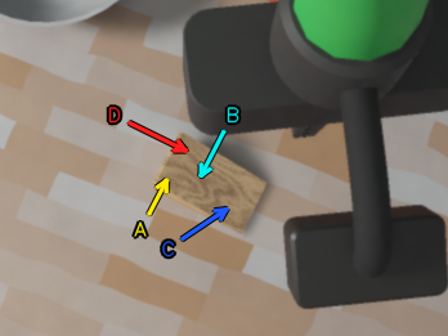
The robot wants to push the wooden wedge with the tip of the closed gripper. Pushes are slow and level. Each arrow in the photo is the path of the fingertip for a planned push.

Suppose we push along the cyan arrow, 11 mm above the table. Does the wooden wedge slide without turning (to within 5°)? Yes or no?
Yes
